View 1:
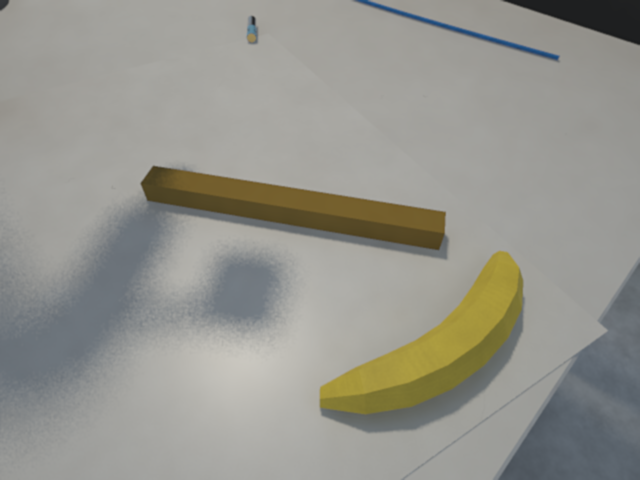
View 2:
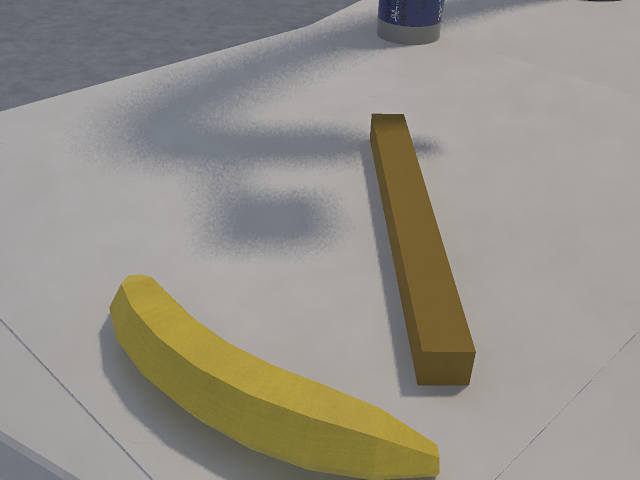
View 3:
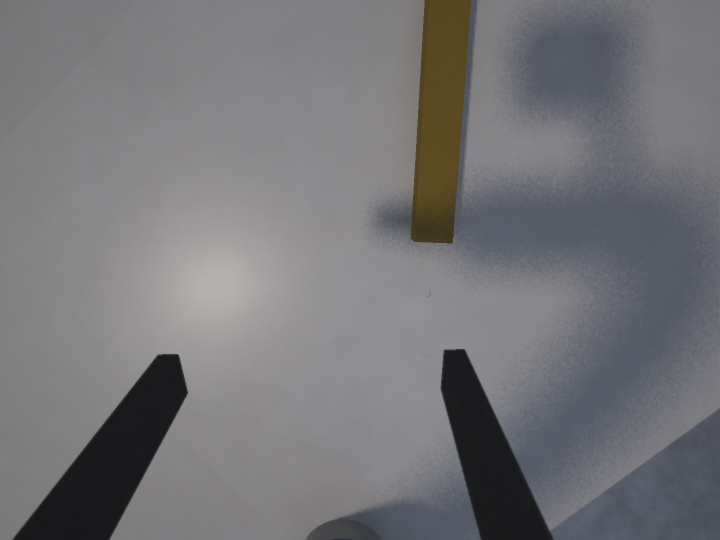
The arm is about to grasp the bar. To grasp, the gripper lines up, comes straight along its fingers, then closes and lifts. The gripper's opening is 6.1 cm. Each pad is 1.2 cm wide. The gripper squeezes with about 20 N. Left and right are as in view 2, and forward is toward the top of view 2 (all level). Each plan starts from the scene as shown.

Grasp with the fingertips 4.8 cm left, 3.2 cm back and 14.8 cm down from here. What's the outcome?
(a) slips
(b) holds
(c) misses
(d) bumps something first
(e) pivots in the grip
d

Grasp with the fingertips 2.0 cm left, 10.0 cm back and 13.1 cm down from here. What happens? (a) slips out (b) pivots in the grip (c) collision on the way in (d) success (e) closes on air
c

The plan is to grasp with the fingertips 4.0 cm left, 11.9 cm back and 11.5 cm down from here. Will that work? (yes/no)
no

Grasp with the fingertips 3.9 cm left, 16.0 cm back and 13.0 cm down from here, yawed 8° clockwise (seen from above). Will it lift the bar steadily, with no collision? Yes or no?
Yes

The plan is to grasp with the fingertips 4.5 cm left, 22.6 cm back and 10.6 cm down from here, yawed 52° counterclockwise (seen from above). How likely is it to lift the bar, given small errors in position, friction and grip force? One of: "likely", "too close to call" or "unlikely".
unlikely

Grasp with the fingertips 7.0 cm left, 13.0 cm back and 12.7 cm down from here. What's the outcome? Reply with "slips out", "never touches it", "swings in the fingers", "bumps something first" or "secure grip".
bumps something first
